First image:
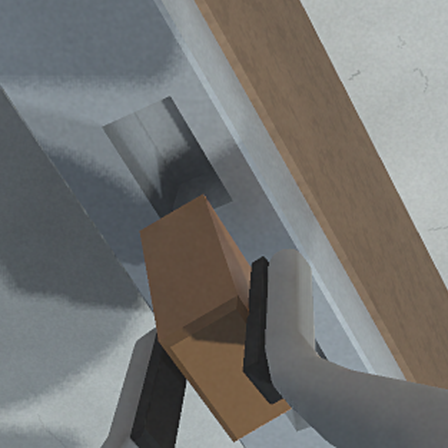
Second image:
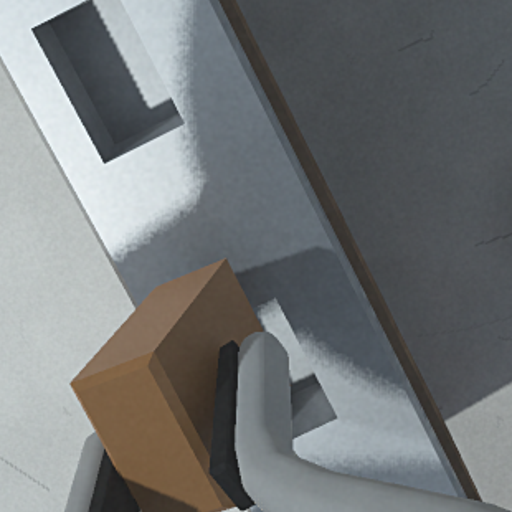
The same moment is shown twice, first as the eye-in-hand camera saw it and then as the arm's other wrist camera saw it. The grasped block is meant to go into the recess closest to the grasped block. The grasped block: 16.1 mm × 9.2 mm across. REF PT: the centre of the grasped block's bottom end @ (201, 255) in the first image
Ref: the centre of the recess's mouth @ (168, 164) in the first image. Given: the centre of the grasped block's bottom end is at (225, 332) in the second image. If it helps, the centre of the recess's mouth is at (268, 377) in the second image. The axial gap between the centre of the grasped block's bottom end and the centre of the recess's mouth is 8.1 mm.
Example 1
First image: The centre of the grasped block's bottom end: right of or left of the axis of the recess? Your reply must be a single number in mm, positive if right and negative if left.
7
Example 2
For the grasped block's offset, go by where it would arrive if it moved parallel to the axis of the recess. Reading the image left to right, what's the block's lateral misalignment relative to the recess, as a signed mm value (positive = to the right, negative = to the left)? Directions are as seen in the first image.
+7 mm
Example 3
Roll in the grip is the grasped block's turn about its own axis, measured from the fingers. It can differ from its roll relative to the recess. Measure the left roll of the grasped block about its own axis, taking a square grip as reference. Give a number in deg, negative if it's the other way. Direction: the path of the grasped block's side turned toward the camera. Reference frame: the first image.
-8
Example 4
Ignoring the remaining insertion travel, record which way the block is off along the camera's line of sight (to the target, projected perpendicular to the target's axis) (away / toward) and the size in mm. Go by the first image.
Away, 7 mm
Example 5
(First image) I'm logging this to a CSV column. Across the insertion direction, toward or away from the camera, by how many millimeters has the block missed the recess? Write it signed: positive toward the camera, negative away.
-7
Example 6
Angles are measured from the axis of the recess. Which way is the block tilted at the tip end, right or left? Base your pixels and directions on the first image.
Left
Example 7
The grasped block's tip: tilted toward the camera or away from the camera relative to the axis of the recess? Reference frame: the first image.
Away
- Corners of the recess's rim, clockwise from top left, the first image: (101, 126), (170, 95), (233, 201), (166, 228)
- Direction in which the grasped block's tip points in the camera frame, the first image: [-0.21, -0.35, 0.91]
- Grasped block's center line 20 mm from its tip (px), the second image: (166, 422)
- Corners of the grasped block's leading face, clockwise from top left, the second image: (167, 288), (225, 264), (283, 378), (225, 398)
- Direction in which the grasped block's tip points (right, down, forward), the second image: [0.26, -0.27, 0.93]
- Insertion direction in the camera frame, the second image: [-0.01, -0.21, 0.98]
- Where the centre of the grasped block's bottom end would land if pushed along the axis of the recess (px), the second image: (225, 308)
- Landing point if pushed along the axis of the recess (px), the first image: (209, 221)
